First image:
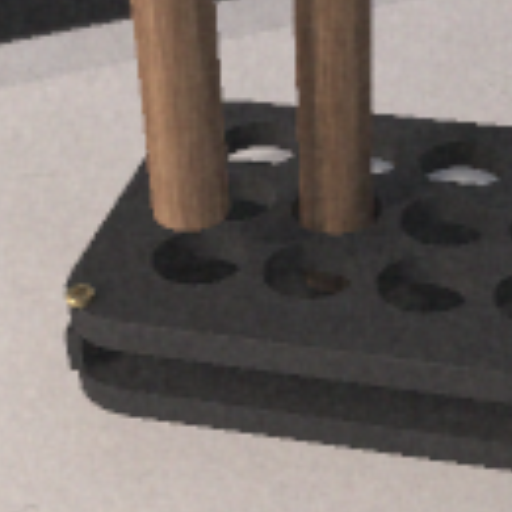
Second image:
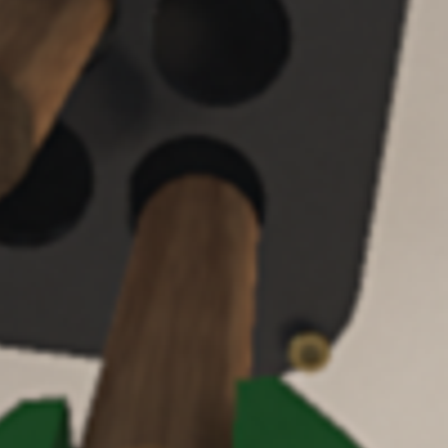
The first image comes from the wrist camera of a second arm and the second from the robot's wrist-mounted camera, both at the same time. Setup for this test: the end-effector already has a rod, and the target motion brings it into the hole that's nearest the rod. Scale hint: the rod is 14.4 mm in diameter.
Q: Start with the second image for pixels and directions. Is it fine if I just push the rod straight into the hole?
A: Yes. It's lined up and straight, so slide it straight in.
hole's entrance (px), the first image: (198, 256)
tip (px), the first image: (191, 209)
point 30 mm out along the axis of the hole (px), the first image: (187, 120)
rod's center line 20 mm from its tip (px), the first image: (183, 116)
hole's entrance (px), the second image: (194, 203)
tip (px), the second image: (198, 233)
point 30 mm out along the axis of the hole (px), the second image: (181, 279)
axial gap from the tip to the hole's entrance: 11.4 mm
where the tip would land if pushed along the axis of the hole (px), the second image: (202, 206)
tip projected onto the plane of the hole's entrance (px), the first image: (196, 259)
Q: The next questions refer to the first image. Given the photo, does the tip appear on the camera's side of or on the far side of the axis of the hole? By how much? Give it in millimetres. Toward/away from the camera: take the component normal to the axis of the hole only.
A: 0.9 mm to the camera's side
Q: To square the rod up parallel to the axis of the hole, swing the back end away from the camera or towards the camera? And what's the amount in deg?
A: 0°
